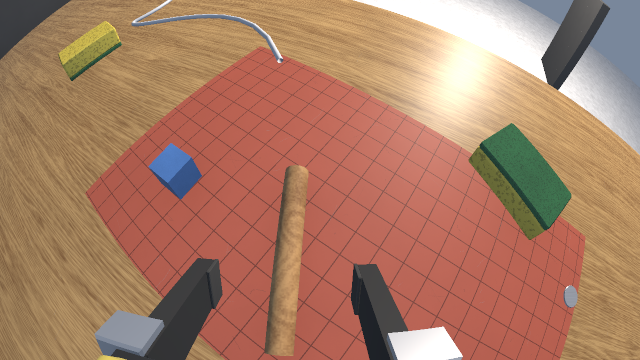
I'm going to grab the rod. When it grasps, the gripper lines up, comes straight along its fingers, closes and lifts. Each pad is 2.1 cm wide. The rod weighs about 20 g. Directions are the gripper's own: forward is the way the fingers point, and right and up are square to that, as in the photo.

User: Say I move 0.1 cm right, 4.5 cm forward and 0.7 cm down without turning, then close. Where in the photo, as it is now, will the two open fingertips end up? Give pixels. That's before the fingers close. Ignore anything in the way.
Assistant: [242, 255] and [343, 257]

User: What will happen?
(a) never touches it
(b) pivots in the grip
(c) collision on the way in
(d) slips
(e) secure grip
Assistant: e
